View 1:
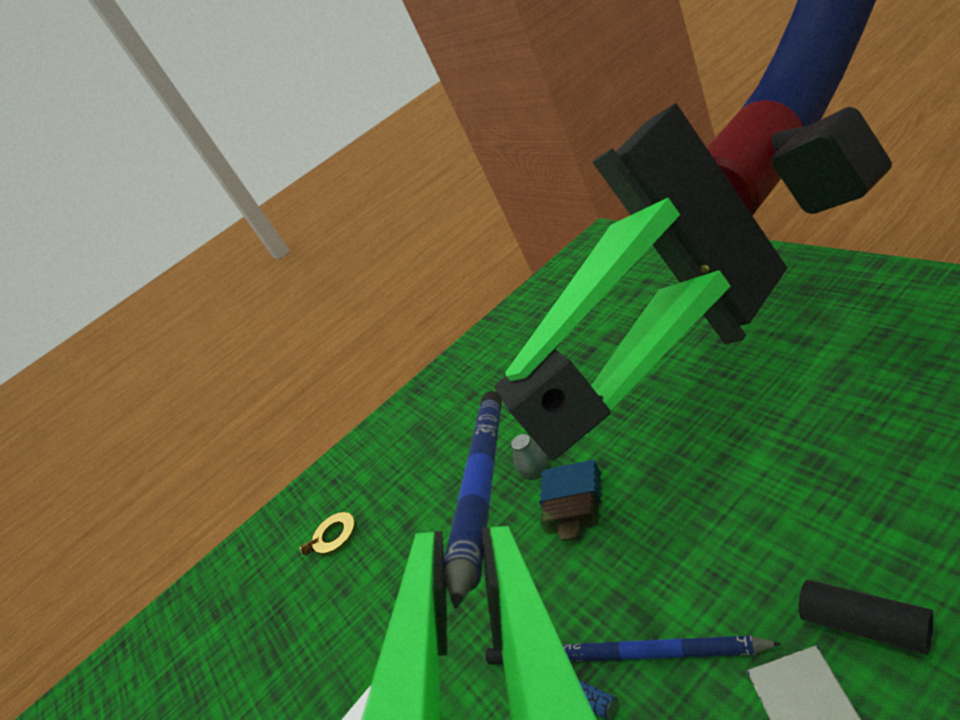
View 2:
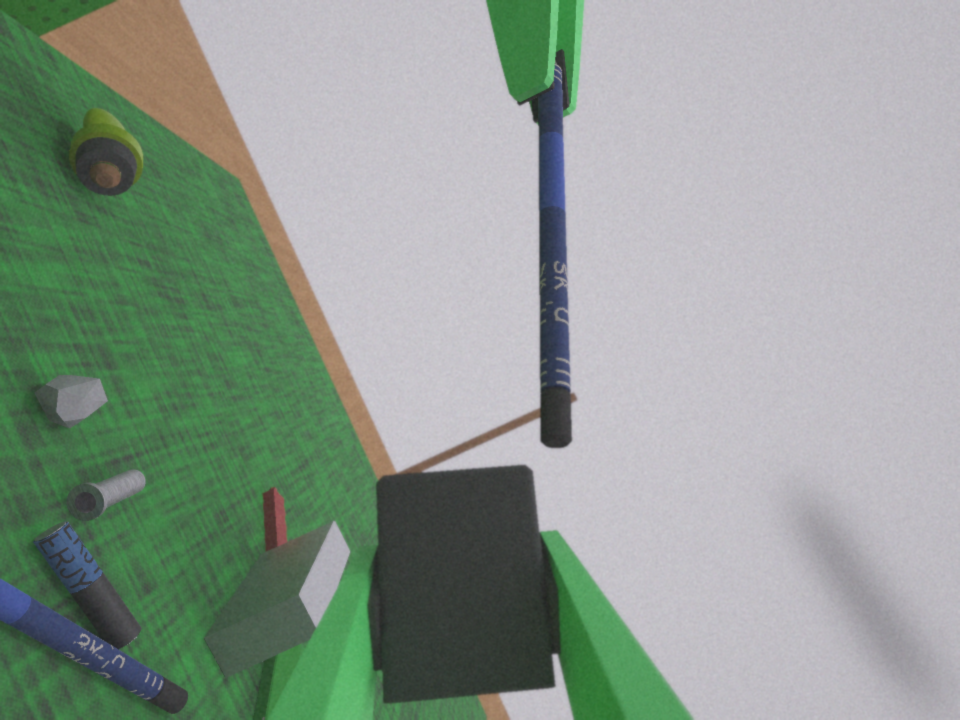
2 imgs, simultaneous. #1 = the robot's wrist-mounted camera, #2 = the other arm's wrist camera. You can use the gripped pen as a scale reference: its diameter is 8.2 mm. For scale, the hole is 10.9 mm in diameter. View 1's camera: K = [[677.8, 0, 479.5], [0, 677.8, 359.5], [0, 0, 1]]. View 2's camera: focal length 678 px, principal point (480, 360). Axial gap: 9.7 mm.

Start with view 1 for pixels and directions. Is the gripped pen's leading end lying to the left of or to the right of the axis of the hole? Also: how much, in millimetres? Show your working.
Leading end at (491, 400), hole at (554, 400)
Gap along the axis ≈ 9.7 mm
Pushed straight in, it lands at (488, 394)
Its miss has a component of 66.1 px left
Scale that way ≈ 2.37 px/mm
Offset = 66.1 / 2.37 = 27.9 mm
Answer: Left, 27.9 mm
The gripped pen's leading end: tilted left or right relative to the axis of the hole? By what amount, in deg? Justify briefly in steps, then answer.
Leading end at (491, 400)
50 mm back along its center line: (484, 440)
If it were straight, that would be at (514, 439)
The difference has a component of 29.6 px left
At about 3.03 px/mm, that's 29.6 / 3.03 = 9.8 mm
Its tail end leans asin(9.8 / 50) = 11° that way, so its leading end points right
Answer: Right, 11 degrees
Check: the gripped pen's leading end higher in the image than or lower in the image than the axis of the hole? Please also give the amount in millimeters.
Higher, 3.8 mm
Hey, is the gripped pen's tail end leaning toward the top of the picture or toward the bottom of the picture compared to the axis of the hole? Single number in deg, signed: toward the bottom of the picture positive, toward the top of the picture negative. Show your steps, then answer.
Leading end at (491, 400)
50 mm back along its center line: (484, 440)
If it were straight, that would be at (514, 439)
The difference has a component of 1.0 px toward the bottom of the picture
At about 2.94 px/mm, that's 1.0 / 2.94 = 0.3 mm
Its tail end leans asin(0.3 / 50) = 0° that way
Answer: 0
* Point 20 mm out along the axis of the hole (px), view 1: (566, 413)
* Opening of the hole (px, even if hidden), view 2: (480, 478)
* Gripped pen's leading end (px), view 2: (556, 444)
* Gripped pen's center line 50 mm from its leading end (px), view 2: (553, 280)
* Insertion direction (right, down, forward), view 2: [0.08, 0.95, -0.31]
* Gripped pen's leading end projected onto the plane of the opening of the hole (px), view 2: (560, 482)
